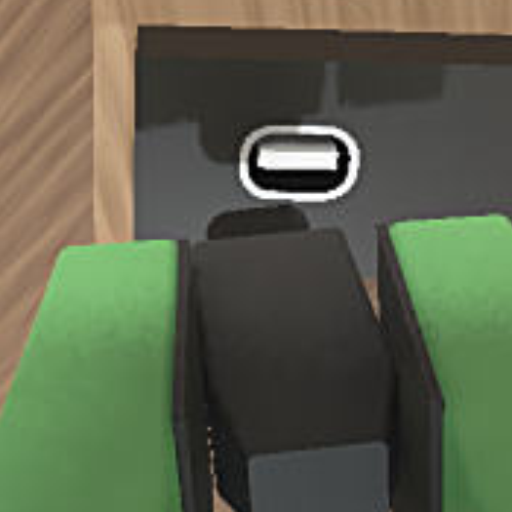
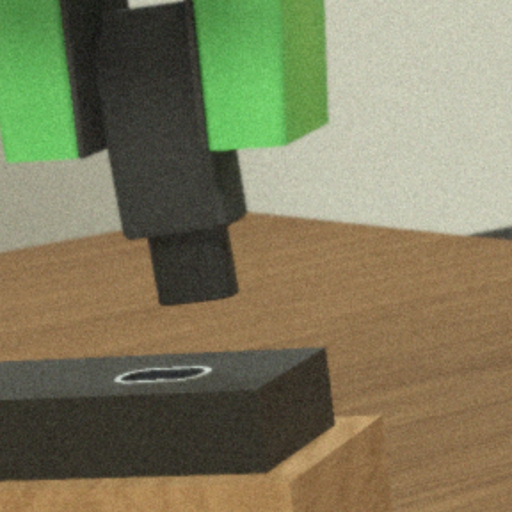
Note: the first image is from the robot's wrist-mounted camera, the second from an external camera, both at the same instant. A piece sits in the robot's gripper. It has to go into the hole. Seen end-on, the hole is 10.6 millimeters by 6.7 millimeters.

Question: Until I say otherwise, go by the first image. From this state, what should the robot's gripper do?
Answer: Swing the piece's tail end 3° left, pivoting on its tip. Roll it 7° clockwise, as seen from its tail end. Shift the piece 5.4 mm right and 2.6 mm closer to the camera. Then push it straight in.
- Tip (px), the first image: [257, 234]
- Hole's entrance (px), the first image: [298, 163]
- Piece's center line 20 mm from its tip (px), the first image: [286, 352]
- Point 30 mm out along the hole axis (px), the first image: [337, 321]
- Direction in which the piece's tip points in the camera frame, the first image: [-0.07, -0.42, 0.90]
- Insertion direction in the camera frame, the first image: [-0.03, -0.42, 0.91]
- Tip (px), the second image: [199, 299]
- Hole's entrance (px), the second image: [162, 374]
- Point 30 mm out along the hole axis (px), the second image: [129, 135]
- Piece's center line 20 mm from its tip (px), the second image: [171, 139]
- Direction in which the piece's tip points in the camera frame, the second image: [0.14, 0.96, 0.24]
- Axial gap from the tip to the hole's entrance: 8.7 mm
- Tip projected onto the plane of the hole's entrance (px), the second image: [208, 366]
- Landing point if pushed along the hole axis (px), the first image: [252, 195]
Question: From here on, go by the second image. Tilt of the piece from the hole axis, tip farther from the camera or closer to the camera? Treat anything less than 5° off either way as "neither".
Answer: neither
